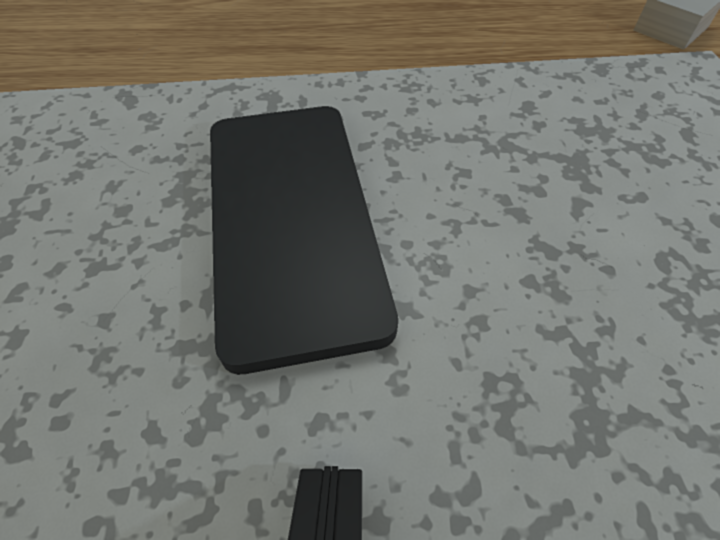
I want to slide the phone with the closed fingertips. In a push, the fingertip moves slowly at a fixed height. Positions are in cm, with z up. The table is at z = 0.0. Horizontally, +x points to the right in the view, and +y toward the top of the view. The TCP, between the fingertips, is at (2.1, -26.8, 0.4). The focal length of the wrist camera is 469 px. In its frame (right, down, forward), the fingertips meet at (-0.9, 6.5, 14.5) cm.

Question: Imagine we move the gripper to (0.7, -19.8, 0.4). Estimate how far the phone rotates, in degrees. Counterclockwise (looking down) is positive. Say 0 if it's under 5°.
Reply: 0

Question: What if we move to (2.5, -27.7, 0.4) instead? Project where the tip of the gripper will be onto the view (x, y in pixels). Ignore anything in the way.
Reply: (345, 510)
